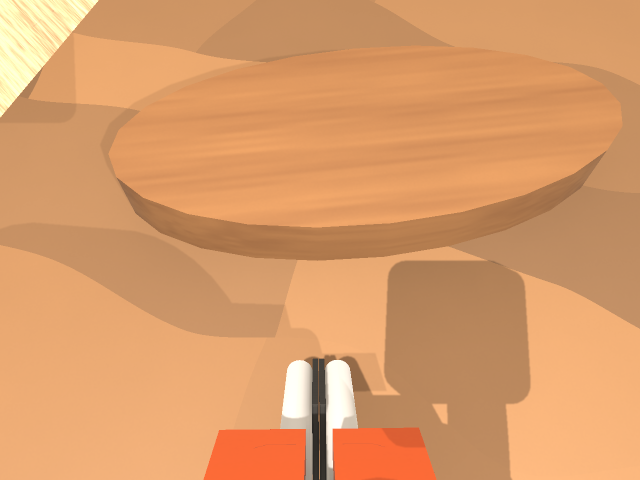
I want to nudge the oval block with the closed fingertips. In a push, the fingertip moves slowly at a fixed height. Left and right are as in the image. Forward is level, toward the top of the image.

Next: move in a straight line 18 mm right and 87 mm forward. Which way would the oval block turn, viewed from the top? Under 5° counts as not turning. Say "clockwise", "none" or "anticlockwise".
none
